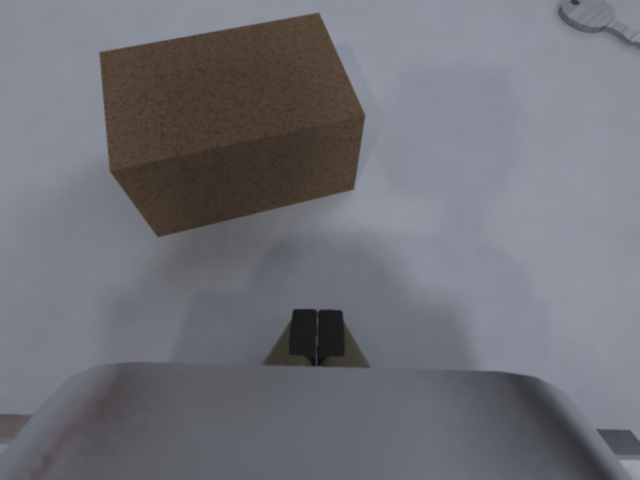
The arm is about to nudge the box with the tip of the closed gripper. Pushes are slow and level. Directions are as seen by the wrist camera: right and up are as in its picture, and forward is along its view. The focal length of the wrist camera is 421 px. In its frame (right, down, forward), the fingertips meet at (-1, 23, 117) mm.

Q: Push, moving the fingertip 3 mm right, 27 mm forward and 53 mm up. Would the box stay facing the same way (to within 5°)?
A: No

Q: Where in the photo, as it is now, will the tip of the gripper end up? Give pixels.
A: (327, 150)

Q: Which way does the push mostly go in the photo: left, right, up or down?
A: up

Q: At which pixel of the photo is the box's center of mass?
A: (237, 126)

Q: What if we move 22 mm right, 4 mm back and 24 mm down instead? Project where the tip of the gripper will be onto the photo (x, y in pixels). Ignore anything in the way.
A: (398, 412)

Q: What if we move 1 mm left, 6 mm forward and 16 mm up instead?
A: (313, 264)
